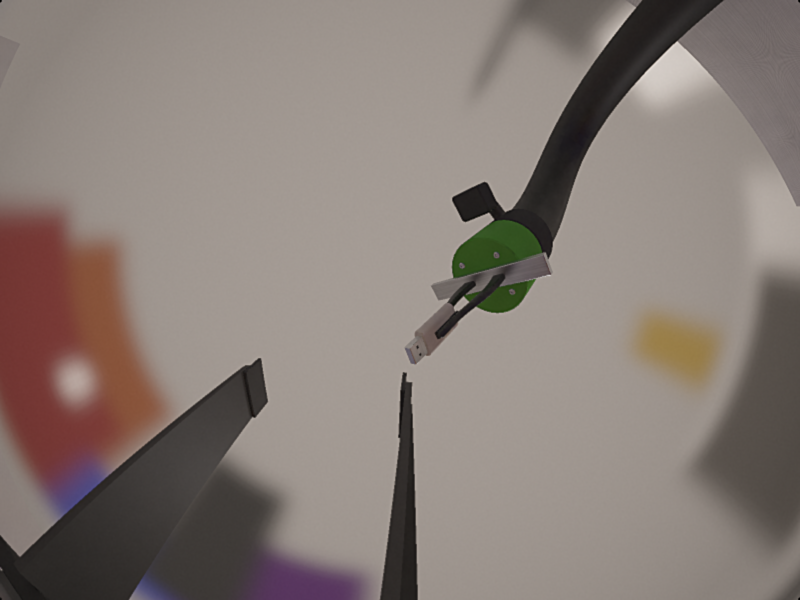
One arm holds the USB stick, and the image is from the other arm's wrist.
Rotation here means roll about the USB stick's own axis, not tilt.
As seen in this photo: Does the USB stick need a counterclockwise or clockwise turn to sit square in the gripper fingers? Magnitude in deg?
counterclockwise, 11°
